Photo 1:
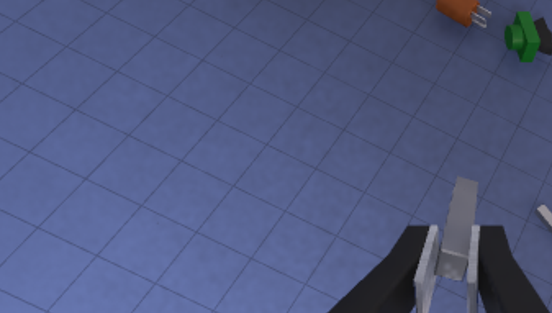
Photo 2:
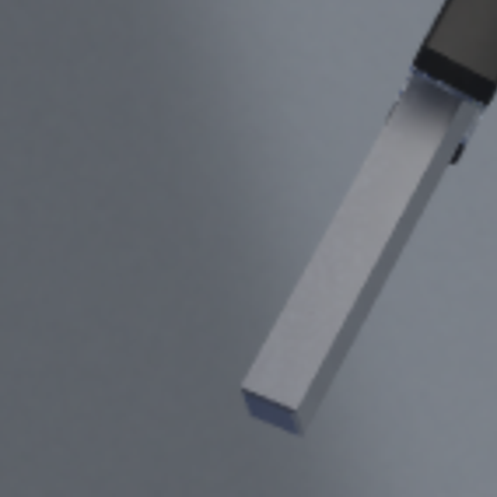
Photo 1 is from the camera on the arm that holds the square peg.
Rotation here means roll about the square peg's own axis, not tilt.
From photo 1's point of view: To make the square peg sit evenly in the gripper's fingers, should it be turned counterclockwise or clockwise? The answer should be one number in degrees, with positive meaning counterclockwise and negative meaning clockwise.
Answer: 17
